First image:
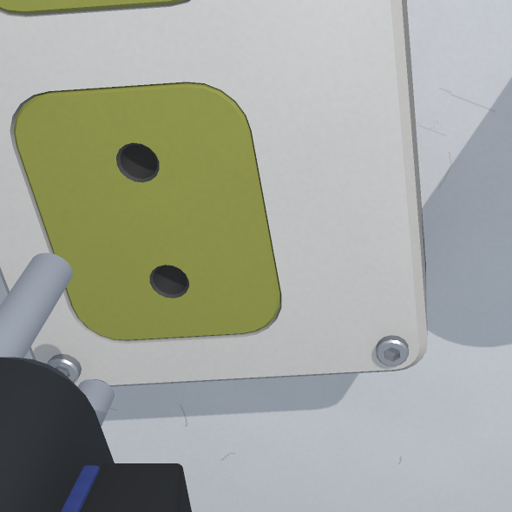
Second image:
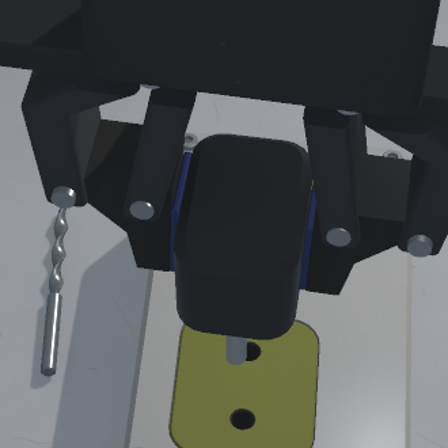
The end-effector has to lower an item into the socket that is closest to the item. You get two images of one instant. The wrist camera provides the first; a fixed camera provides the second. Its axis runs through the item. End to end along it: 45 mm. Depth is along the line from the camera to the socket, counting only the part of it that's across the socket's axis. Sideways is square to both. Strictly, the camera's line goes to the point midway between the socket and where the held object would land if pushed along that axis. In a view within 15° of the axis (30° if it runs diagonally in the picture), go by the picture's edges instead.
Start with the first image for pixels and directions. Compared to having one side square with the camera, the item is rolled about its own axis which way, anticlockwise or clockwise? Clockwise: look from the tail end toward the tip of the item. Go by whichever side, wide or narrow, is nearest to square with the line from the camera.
anticlockwise

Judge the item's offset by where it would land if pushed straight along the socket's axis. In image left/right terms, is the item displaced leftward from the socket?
Yes

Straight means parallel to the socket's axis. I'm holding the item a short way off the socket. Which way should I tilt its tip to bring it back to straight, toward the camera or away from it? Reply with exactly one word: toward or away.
away

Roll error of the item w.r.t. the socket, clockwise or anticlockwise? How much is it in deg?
clockwise, 4°

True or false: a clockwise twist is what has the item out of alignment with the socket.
True

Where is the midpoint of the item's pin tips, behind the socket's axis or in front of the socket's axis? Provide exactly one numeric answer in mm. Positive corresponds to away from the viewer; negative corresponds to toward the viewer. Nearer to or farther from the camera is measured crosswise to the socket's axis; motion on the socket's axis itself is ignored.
1.8

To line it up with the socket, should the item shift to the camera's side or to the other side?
the camera's side
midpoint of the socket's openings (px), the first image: [154, 224]
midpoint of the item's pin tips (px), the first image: [77, 331]
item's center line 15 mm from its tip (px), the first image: [21, 434]
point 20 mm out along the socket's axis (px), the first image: [105, 302]
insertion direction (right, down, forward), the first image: [0.00, -0.49, 0.87]
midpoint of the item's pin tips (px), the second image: [242, 319]
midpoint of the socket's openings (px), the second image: [245, 384]
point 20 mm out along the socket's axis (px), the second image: [250, 330]
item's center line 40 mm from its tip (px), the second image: [244, 212]
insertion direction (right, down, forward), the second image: [-0.02, 0.63, 0.78]
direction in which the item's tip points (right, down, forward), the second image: [0.02, 0.52, 0.85]
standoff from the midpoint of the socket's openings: 24.7 mm
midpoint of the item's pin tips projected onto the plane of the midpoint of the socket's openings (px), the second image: [237, 386]
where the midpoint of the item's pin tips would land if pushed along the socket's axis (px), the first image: [143, 230]

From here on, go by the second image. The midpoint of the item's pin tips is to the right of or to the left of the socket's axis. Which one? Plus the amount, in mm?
left, 1.8 mm

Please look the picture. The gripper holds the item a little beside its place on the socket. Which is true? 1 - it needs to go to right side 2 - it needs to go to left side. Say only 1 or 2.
1
